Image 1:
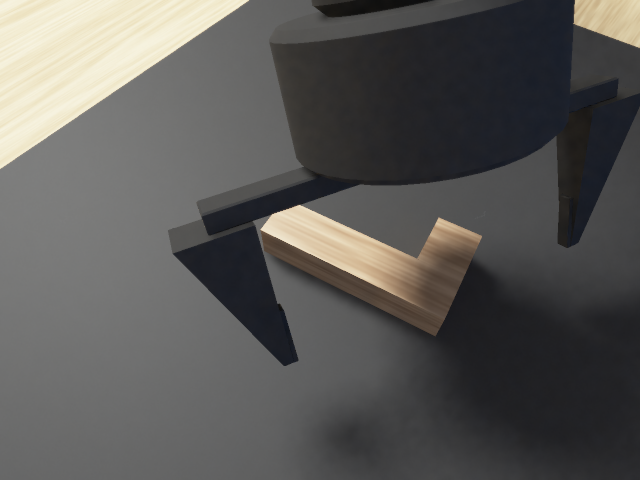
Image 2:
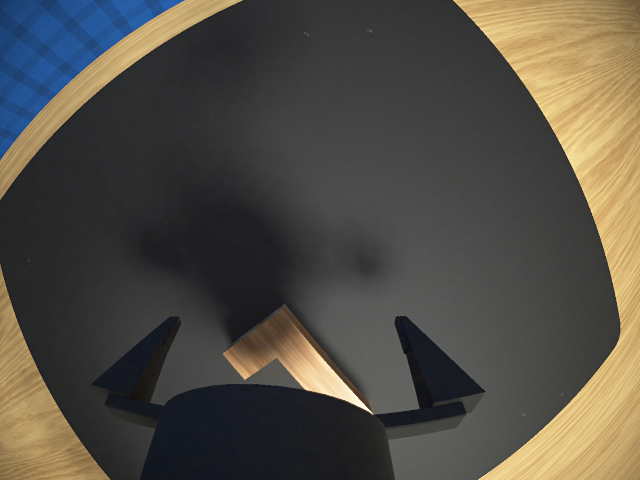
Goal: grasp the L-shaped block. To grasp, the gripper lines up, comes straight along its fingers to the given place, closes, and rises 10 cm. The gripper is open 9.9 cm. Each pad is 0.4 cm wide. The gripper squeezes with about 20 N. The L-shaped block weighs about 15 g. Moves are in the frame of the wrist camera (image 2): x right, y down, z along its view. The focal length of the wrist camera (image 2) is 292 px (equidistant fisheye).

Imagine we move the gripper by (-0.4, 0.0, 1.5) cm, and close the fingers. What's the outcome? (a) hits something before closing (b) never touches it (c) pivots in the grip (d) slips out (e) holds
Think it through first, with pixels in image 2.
Open fingertips: (186, 312) and (379, 312)
Their height above the table: 0.9 cm
Way in: clear.
The fingers overlap it by 0.8 cm from their tips.
They meet a corner or a slope.
That's too steep for friction to hold.
Answer: d

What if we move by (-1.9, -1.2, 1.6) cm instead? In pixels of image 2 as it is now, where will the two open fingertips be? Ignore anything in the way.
(162, 288) and (350, 289)
